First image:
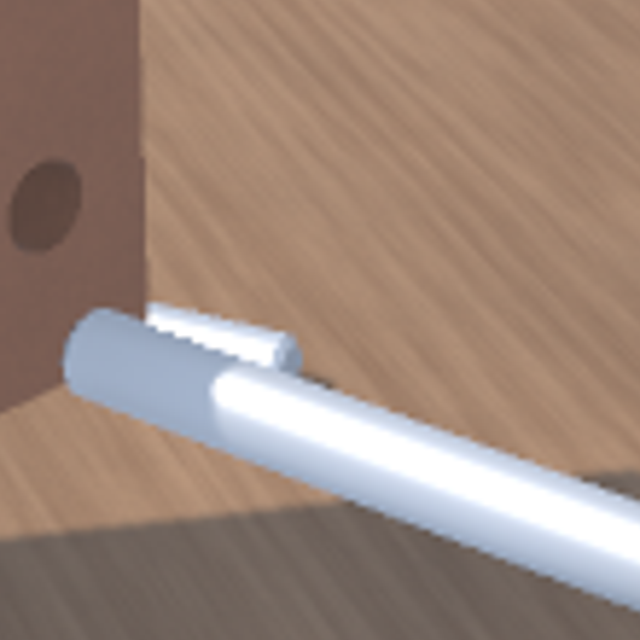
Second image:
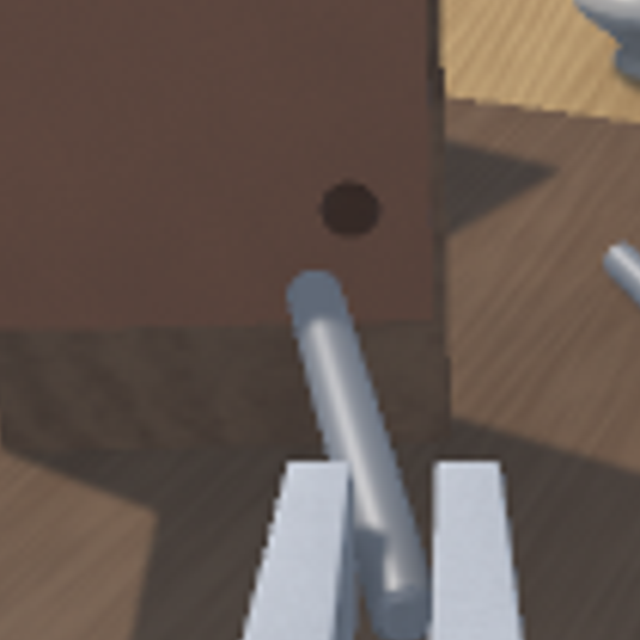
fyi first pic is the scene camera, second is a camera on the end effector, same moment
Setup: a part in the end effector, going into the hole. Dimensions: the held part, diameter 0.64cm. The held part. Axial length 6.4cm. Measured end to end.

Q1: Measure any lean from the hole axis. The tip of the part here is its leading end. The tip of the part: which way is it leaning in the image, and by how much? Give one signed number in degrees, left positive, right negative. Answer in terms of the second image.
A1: 10°

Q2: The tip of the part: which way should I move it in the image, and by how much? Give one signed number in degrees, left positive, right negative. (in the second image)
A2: -10°

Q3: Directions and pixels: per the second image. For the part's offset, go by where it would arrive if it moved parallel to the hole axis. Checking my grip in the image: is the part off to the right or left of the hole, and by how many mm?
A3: Left, 3.6 mm

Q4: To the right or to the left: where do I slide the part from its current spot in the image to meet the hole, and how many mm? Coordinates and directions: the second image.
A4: To the right, 3.6 mm

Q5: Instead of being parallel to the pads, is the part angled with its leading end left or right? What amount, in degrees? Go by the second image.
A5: left, 12°

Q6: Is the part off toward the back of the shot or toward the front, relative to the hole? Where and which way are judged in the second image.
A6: Toward the back
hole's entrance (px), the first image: [45, 206]
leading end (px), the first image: [83, 348]
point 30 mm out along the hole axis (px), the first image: [349, 350]
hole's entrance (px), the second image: [350, 210]
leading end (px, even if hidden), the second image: [313, 291]
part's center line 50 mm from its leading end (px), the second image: [382, 531]
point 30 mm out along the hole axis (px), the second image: [342, 325]
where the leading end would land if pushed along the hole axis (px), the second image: [316, 260]
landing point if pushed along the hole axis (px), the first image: [2, 307]

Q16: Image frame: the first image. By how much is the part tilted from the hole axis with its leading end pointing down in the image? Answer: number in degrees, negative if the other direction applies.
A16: 5
